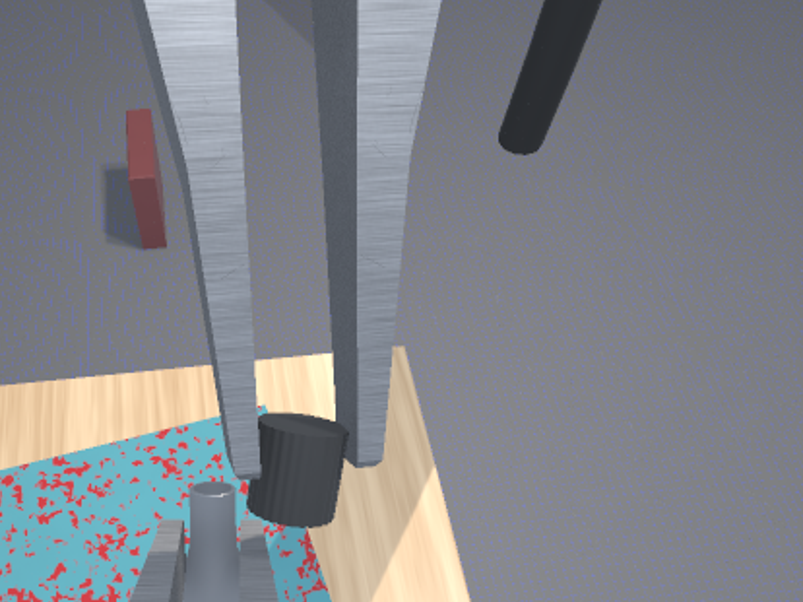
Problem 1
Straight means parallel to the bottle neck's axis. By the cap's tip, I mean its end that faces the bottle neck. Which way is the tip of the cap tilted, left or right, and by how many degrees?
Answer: Left, 7 degrees
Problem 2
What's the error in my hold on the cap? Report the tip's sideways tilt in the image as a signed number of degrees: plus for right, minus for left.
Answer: -7°
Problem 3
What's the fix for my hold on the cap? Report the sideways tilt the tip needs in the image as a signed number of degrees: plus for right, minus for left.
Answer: 7°
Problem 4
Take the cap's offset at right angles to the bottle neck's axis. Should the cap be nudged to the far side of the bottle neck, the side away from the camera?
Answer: Yes
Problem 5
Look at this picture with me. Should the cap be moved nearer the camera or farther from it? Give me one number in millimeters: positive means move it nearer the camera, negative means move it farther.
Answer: -21 mm
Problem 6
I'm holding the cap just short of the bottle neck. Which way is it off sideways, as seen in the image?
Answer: Right.
